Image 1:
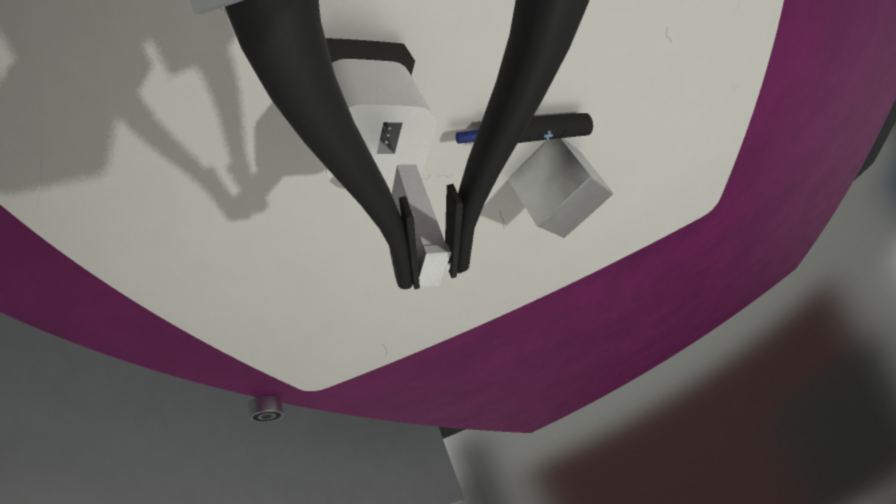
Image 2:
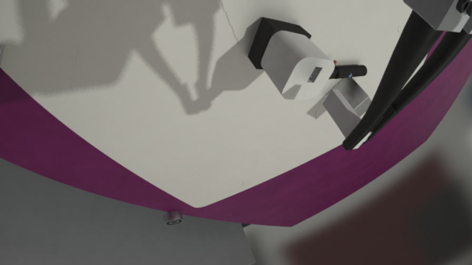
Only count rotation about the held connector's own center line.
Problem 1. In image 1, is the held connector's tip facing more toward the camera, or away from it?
Away

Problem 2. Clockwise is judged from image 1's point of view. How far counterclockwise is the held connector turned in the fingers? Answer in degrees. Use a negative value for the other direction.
-15.0
